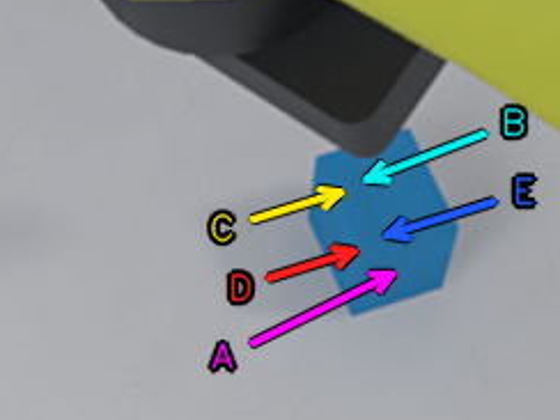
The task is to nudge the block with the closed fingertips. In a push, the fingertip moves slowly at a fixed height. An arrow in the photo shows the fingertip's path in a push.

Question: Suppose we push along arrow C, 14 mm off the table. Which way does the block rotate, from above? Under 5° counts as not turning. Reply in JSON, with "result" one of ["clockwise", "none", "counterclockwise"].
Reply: {"result": "clockwise"}
